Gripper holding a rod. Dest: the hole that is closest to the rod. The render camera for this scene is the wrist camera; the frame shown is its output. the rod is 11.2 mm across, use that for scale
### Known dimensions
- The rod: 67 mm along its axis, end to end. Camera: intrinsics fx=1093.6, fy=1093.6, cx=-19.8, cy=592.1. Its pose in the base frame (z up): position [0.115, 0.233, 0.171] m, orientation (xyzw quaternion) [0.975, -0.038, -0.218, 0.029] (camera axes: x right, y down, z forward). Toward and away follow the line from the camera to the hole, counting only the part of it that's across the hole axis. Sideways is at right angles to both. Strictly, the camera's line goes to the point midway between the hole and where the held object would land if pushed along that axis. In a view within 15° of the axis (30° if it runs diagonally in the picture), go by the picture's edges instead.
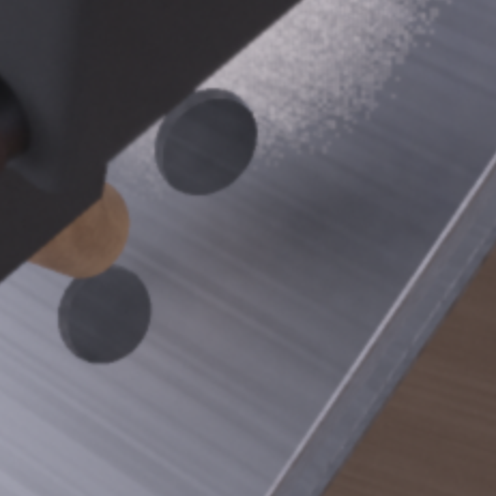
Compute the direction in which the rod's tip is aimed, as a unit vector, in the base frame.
[0.05, 0.04, -1.00]
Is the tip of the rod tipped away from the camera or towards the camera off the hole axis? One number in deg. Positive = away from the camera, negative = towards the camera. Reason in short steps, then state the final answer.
If it were straight, the rod would be seen about 24° from end-on
It's seen about 25° from end-on
Its back end leans 25 - 24 = 1° away from the camera, so its tip points towards the camera
Answer: -1
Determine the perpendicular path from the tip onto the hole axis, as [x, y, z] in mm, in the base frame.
[-2.2, -7.7, 0.0]
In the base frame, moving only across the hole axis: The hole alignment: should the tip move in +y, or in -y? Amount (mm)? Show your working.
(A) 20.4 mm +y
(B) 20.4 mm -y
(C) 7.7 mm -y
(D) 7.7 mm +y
Move down in the image ≈ 7.5 mm, along [-0.61, -0.79, 0.00]
Move away from the camera ≈ -2.9 mm, along [-0.79, 0.61, 0.00]
y: 7.5 × -0.79 + -2.9 × 0.61 = -7.7 mm
Answer: C
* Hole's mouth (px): (103, 314)
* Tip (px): (83, 228)
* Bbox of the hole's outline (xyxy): [57, 264, 151, 363]
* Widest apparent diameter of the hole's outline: 102 px
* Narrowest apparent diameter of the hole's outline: 91 px
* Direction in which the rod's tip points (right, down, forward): [0.46, -0.12, 0.88]
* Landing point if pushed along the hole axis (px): (115, 249)
